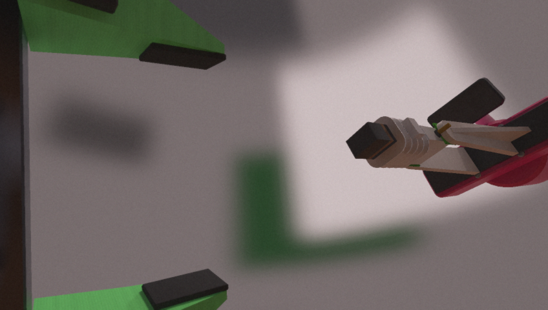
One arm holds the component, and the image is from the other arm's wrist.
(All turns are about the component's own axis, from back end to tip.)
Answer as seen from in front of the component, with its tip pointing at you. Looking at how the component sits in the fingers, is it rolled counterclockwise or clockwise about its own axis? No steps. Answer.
Counterclockwise
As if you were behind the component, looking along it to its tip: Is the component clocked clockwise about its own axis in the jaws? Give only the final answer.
Yes
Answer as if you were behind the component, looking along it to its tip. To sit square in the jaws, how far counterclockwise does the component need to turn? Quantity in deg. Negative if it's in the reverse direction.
4
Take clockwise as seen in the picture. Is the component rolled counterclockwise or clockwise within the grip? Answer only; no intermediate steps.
Counterclockwise
